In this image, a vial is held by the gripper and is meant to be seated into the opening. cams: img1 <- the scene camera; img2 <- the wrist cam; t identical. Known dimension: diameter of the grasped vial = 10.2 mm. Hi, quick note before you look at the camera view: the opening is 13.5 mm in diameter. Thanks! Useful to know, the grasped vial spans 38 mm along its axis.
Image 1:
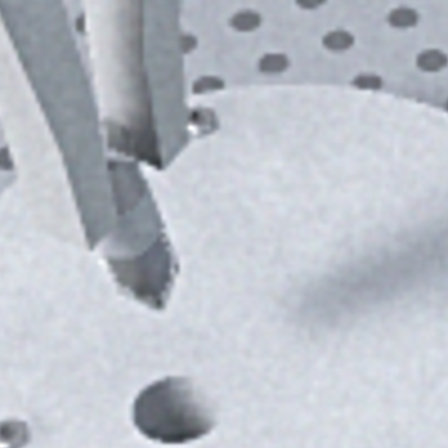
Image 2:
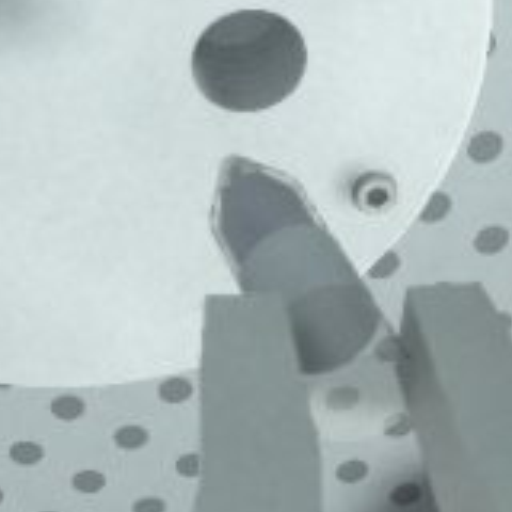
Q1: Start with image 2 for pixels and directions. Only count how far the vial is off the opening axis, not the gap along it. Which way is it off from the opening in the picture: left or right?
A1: Left
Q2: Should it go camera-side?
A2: Yes.
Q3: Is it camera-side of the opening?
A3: No.
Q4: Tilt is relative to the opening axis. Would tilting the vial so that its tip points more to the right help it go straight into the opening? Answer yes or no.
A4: yes
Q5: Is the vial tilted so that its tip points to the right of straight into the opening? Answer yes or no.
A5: no
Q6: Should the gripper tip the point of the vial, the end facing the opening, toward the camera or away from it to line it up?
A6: Away from it
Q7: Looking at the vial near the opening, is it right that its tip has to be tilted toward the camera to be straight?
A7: No
